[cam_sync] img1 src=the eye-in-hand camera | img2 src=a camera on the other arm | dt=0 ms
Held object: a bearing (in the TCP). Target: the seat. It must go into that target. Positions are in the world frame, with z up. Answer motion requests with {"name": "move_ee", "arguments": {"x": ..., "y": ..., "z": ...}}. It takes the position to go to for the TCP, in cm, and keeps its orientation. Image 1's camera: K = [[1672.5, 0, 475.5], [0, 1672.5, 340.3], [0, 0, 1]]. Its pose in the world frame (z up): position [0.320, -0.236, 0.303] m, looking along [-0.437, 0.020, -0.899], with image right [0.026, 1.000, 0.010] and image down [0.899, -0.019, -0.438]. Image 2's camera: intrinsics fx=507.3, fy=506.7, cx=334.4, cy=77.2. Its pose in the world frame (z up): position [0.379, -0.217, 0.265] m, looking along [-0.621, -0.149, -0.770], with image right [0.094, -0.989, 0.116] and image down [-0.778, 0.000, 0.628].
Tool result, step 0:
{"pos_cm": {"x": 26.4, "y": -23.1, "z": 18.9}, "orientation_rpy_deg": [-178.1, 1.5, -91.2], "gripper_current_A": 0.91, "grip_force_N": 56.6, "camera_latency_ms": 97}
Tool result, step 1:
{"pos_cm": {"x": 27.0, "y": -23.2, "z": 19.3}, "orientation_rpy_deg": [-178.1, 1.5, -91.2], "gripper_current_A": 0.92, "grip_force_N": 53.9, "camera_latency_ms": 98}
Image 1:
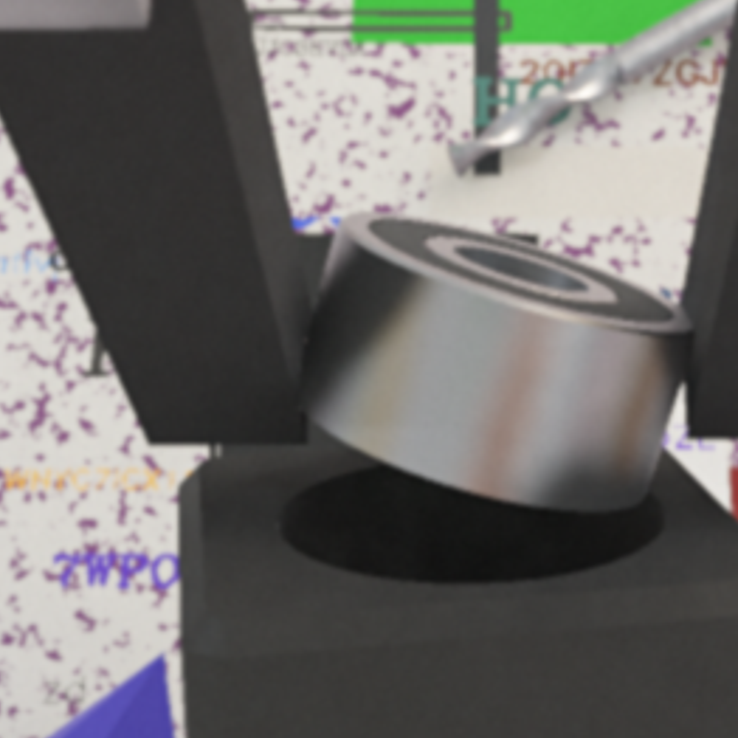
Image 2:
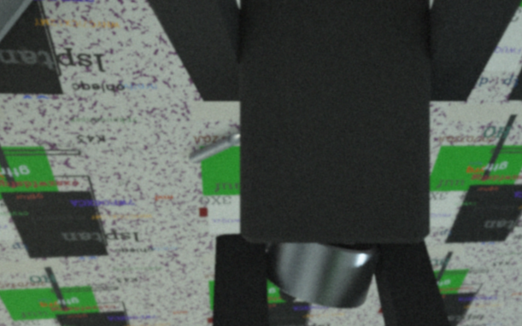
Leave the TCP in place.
{"name": "move_ee", "arguments": {"x": 27.0, "y": -23.2, "z": 19.3}}
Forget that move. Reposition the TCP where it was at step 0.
{"name": "move_ee", "arguments": {"x": 26.4, "y": -23.1, "z": 18.9}}
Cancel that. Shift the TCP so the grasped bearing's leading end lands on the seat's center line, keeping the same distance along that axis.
{"name": "move_ee", "arguments": {"x": 27.3, "y": -23.2, "z": 19.7}}
